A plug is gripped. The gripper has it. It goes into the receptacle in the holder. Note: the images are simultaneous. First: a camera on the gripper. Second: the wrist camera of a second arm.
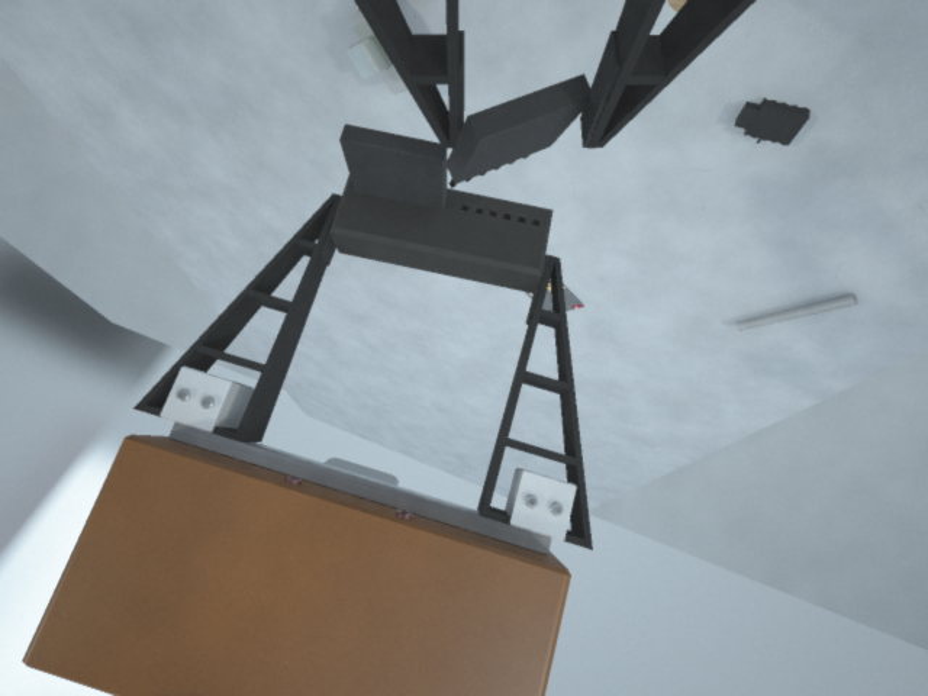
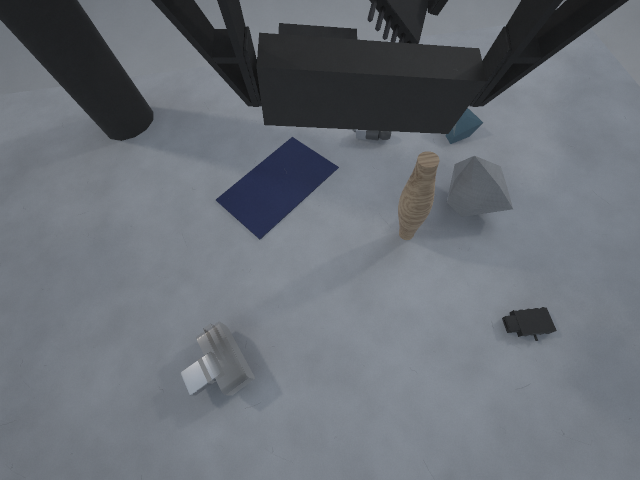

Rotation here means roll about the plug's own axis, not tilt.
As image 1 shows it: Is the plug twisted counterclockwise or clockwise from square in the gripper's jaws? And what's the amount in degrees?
Counterclockwise, 26 degrees

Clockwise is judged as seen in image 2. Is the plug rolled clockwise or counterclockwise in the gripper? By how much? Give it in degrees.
Clockwise, 26 degrees

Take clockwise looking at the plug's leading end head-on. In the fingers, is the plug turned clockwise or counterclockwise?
Clockwise
